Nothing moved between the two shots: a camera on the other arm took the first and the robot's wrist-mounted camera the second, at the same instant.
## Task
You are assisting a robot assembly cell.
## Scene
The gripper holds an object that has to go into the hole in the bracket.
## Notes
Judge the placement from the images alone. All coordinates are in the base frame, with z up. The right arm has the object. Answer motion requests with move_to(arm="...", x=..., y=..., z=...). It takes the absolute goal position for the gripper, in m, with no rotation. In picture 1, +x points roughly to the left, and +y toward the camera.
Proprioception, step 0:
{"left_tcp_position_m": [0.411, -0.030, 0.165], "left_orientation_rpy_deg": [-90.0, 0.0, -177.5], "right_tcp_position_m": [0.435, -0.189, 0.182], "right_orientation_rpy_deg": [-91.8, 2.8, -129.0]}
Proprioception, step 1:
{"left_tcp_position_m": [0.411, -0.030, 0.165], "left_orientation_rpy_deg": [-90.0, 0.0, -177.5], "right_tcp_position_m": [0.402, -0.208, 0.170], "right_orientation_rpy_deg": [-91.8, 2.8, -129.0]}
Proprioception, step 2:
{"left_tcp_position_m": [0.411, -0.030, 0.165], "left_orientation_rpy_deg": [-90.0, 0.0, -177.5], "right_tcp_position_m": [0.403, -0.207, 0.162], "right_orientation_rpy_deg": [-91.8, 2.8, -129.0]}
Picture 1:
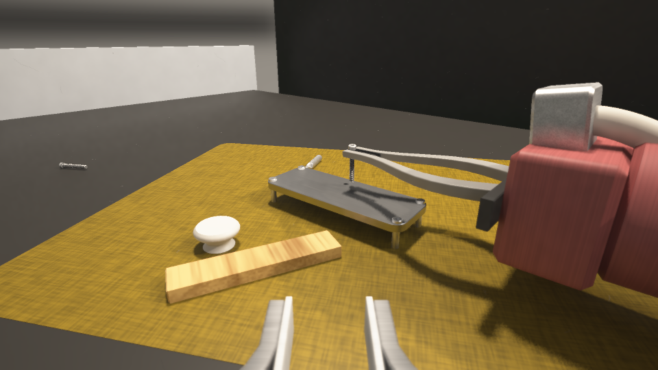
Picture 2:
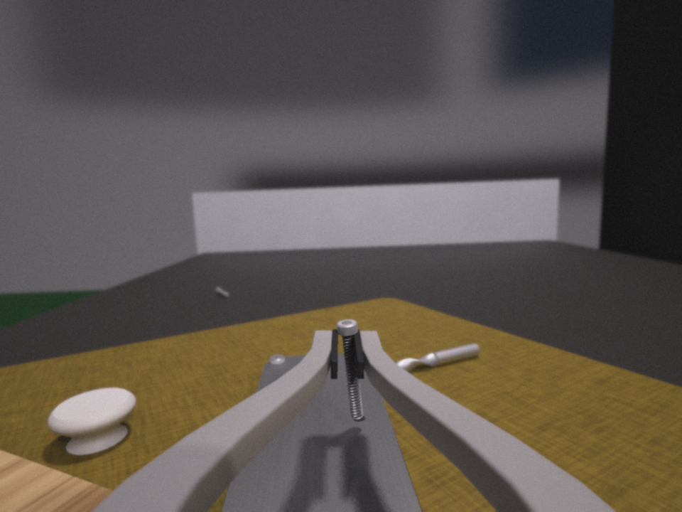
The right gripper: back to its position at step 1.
move_to(arm="right", x=0.402, y=-0.208, z=0.170)

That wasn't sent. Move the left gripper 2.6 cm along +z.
move_to(arm="left", x=0.411, y=-0.030, z=0.191)
